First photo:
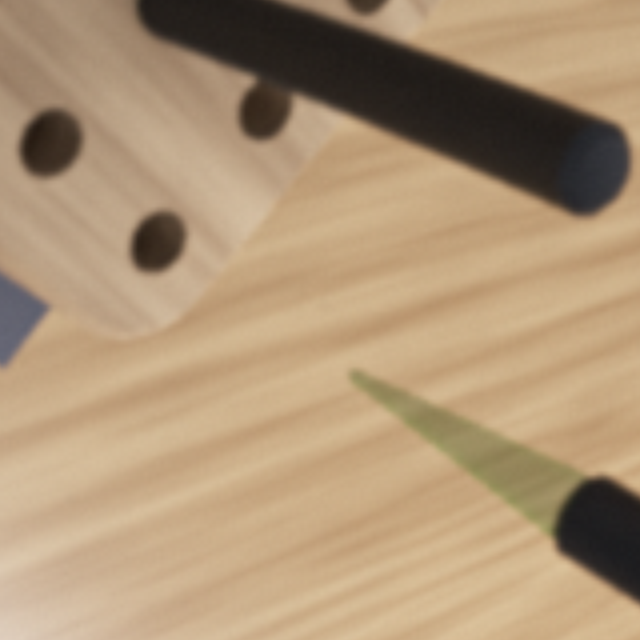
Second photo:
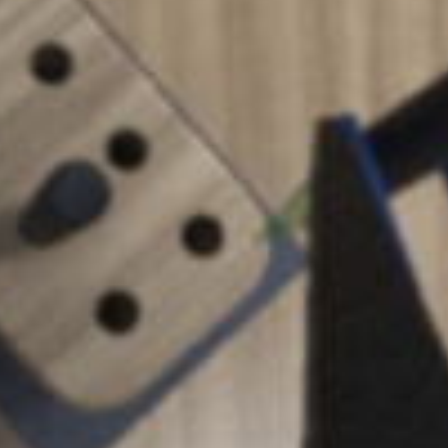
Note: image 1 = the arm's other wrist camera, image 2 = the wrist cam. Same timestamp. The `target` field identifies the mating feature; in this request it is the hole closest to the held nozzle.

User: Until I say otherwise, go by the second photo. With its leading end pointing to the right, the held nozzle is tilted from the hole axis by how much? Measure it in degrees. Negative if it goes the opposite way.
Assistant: -8
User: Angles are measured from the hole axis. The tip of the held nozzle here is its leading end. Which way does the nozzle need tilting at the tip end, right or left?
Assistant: Right
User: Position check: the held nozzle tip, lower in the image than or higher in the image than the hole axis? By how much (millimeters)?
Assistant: 2.5 mm lower
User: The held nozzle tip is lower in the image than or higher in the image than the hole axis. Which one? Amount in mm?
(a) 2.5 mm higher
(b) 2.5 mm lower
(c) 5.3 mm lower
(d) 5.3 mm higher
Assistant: b
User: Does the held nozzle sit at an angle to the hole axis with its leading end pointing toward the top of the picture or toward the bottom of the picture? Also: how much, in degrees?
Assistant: 11° down
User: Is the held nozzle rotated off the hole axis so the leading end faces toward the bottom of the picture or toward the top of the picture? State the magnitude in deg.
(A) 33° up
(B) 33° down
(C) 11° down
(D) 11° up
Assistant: C
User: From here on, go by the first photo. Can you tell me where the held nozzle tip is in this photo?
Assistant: (352, 374)
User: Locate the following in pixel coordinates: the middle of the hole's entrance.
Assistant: (158, 242)
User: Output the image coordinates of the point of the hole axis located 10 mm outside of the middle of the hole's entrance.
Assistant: (207, 270)
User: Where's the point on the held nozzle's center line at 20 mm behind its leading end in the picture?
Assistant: (514, 472)
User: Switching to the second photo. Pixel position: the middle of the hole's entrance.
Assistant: (202, 235)
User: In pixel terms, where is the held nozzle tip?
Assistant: (256, 239)
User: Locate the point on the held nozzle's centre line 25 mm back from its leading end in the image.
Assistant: (330, 192)
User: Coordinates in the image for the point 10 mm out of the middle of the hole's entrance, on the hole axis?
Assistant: (214, 232)
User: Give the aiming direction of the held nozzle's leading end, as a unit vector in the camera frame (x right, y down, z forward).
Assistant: [-0.25, 0.28, 0.93]
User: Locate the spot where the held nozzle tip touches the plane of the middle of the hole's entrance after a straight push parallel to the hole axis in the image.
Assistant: (202, 250)
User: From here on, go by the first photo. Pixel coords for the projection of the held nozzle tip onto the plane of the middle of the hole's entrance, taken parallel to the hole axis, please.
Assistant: (140, 247)
